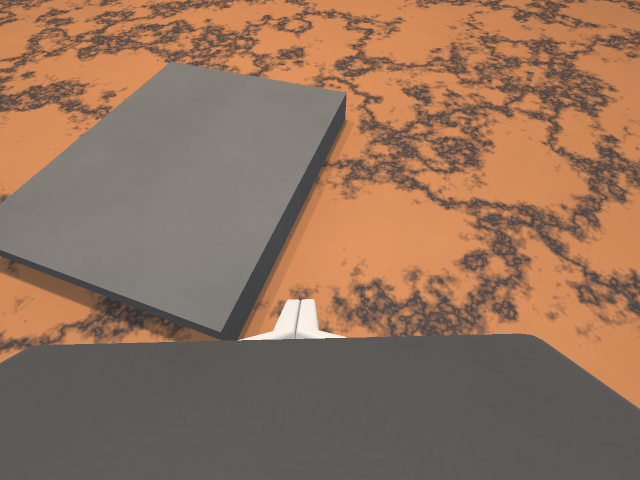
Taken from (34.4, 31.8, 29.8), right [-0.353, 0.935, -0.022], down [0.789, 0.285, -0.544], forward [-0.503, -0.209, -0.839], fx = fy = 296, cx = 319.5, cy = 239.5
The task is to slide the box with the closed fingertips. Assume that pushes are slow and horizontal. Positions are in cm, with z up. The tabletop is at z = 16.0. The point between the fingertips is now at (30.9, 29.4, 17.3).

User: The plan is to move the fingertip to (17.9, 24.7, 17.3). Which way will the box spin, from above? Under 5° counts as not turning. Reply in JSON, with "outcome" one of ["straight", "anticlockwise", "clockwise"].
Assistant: {"outcome": "anticlockwise"}
